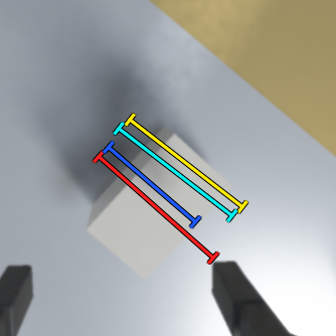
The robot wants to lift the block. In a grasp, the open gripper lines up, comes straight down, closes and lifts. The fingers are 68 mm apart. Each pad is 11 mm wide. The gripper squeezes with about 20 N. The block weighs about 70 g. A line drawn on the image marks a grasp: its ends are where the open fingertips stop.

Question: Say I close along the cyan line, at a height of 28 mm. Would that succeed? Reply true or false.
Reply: true
